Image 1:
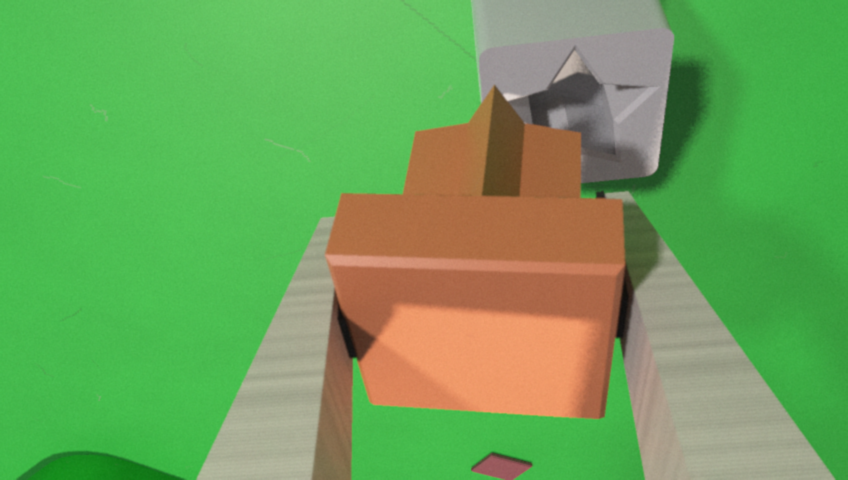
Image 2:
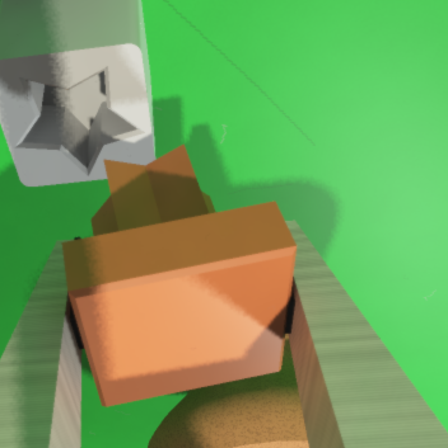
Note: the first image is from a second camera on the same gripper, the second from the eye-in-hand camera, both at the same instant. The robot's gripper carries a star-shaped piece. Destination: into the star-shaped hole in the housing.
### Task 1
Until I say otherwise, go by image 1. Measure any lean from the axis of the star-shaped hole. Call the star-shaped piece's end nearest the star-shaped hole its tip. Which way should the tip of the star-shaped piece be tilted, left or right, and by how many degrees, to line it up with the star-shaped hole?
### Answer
Left, 9 degrees

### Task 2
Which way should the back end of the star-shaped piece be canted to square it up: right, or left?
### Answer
It should be canted right.

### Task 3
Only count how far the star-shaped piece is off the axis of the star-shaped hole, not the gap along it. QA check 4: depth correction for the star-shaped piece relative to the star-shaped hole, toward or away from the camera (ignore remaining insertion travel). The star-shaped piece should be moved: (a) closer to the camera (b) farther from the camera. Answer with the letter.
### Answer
b

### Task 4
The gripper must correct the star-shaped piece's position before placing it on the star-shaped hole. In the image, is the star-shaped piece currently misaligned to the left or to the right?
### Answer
To the left

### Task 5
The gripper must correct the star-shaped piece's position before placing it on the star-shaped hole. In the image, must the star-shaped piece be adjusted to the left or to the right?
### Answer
To the right
